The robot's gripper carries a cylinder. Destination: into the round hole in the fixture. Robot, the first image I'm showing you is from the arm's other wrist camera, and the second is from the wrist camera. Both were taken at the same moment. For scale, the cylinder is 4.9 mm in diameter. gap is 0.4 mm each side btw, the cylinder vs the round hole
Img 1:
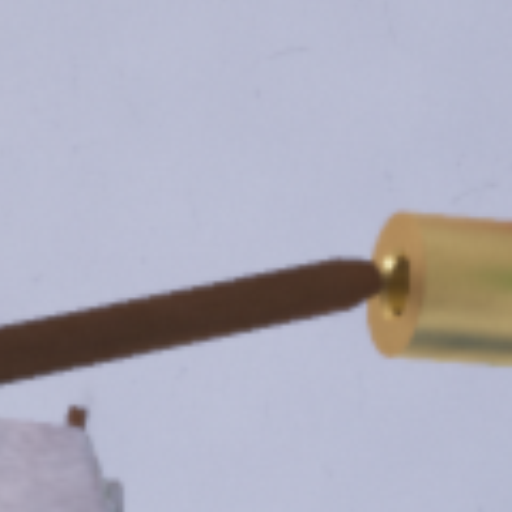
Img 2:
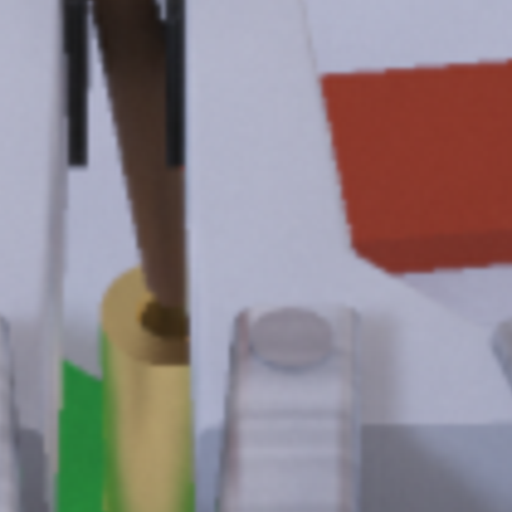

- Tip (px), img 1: x=370, y=278
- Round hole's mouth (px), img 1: x=394, y=284
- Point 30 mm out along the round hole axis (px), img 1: x=71, y=258
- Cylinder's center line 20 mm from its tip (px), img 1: x=182, y=317
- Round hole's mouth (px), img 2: x=173, y=311
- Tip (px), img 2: x=173, y=289
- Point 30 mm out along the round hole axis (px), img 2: x=172, y=57
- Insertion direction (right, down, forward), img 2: [0.02, 0.76, 0.65]
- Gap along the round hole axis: 2.2 mm
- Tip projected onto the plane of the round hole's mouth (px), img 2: x=173, y=305
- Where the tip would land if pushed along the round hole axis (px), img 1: x=392, y=280

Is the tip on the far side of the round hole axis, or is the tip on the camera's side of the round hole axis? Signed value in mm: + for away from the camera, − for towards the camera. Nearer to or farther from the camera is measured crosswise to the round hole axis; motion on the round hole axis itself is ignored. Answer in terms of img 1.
0.6

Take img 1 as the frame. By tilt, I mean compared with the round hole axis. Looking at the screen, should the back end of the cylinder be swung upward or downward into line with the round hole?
upward

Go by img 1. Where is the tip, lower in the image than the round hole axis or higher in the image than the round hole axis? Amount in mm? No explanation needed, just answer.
0.4 mm higher

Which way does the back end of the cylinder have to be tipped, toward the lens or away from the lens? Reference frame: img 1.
Away from the lens

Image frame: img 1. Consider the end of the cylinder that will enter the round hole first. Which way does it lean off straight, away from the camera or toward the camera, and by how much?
Away from the camera, 15.6°
